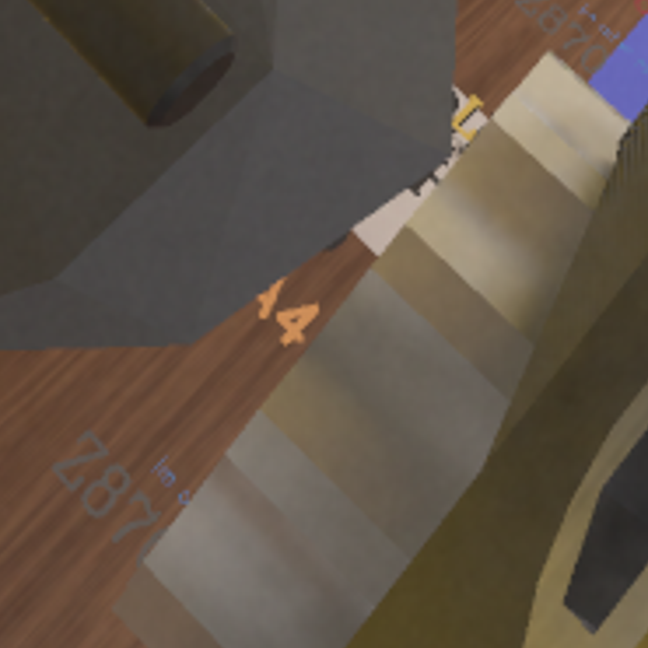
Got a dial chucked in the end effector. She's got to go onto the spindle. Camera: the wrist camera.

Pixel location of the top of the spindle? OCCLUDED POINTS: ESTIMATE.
(199, 88)

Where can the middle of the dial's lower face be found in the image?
(353, 302)

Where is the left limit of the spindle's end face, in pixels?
(163, 126)

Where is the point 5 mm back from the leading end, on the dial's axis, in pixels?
(427, 373)

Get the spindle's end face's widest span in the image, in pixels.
102

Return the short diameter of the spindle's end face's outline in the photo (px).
20

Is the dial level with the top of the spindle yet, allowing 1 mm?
no

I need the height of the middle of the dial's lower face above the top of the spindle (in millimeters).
12.0

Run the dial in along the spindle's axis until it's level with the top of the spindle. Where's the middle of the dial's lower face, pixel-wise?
(191, 131)

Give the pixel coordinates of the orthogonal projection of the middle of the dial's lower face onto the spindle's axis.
(370, 266)

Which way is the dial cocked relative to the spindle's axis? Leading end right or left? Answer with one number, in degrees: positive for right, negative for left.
-2.1

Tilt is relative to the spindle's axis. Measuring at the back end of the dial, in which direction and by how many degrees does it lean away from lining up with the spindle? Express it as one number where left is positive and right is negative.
-2.1°

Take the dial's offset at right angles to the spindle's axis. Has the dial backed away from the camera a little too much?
Yes

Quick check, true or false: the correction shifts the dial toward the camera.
True

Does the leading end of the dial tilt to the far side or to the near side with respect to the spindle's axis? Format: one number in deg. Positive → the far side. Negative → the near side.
-3.3

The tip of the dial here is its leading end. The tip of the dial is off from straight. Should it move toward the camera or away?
away
